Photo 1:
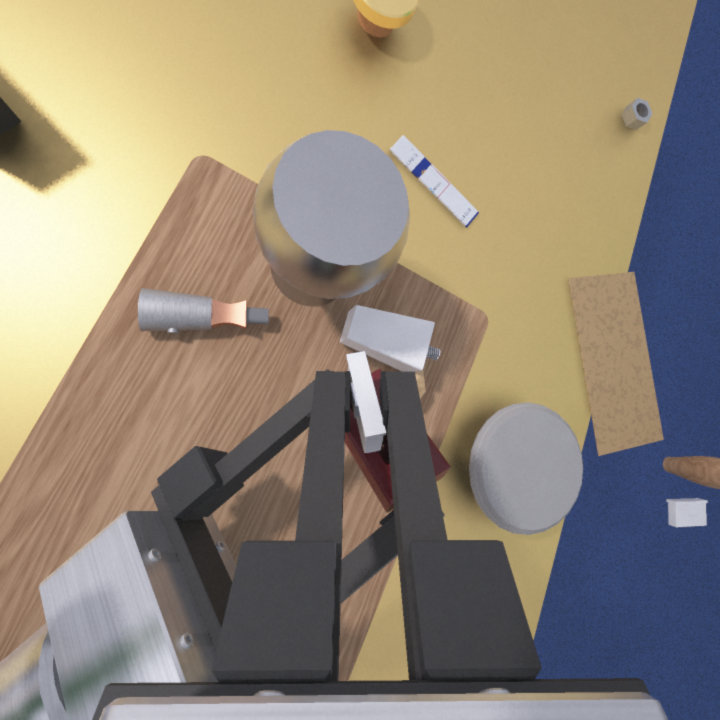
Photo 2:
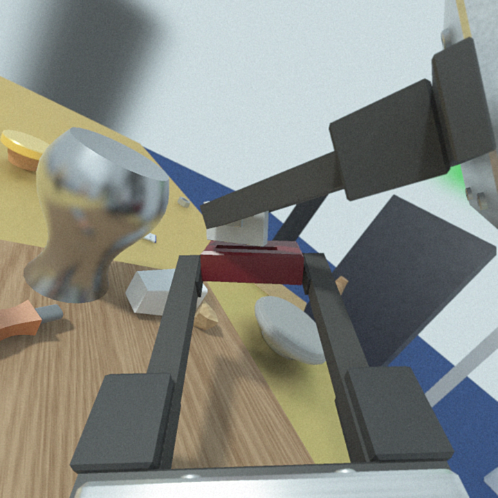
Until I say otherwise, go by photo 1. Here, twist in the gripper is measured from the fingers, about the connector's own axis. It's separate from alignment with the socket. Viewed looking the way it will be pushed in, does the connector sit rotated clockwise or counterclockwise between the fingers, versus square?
counterclockwise
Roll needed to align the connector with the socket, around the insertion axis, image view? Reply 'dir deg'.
ccw 19
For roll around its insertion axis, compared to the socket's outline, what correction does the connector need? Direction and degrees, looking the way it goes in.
Counterclockwise 19°
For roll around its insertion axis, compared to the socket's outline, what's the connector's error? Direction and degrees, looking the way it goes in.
Clockwise 19°
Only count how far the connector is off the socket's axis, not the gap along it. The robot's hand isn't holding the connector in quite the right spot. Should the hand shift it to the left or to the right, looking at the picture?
It should shift it to the right.
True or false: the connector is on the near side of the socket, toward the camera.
False
